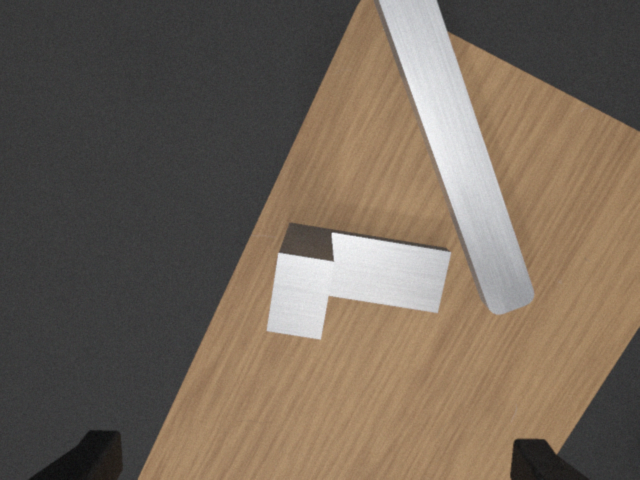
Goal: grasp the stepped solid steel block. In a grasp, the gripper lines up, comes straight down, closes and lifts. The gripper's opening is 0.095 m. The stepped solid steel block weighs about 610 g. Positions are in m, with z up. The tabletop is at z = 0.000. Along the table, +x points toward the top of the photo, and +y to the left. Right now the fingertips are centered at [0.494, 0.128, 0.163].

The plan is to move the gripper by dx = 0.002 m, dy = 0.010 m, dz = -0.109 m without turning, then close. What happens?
It's held firmly, and lifts cleanly.
